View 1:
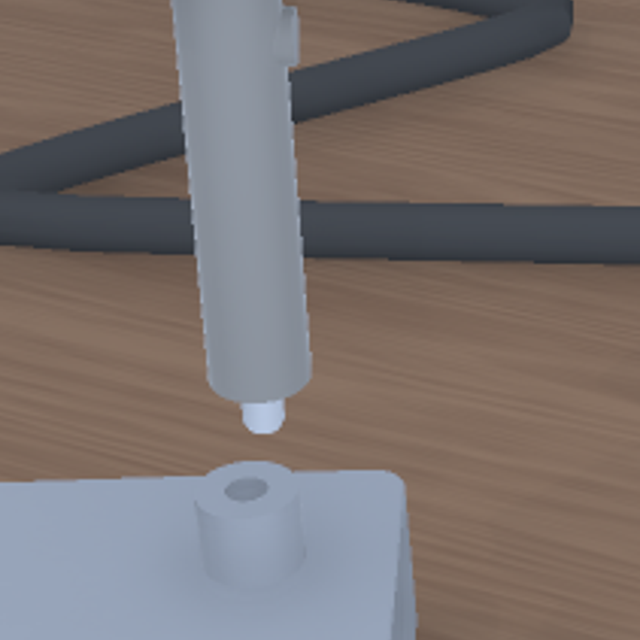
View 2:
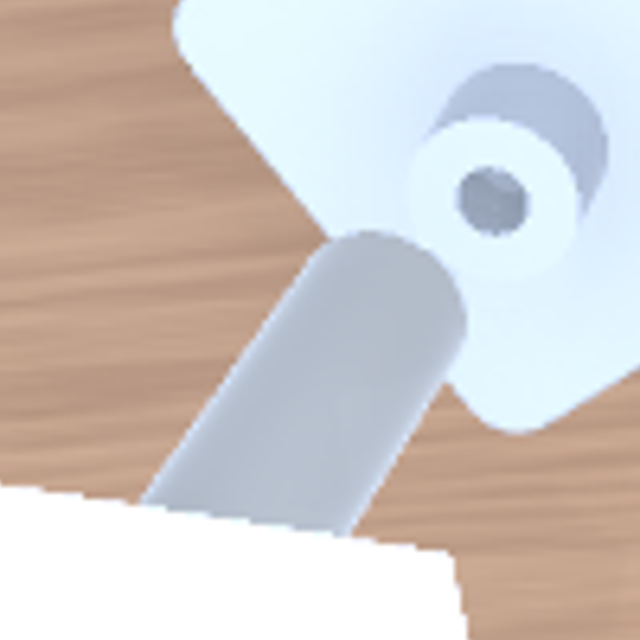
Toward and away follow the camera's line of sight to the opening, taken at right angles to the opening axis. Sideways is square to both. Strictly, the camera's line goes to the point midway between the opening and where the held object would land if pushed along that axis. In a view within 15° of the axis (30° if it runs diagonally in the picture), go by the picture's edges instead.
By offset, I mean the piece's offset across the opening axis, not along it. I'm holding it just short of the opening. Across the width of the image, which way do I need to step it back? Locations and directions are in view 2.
To the right.
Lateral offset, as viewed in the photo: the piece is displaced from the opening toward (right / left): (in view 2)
Left
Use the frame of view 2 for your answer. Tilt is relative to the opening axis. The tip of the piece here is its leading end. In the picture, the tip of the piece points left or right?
right
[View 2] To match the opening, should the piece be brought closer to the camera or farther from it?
Closer
